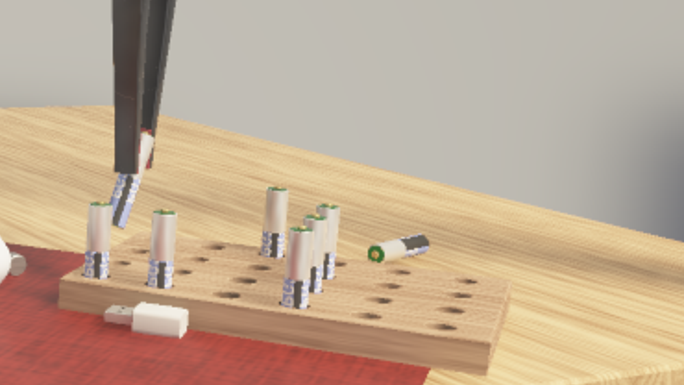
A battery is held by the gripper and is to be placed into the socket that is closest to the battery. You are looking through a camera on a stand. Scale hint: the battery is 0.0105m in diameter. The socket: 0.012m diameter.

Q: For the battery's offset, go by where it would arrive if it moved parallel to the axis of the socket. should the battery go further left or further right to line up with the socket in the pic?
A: further right

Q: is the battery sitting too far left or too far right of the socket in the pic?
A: too far left

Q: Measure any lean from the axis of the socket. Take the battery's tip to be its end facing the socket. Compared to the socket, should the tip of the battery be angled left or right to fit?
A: Right.

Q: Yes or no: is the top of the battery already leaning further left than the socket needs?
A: no

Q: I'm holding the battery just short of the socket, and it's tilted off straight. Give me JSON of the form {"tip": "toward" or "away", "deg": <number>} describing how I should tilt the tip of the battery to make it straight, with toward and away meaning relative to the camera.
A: {"tip": "away", "deg": 15}

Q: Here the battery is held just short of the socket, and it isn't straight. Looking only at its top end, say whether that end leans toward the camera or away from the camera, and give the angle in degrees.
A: Away from the camera, 15°
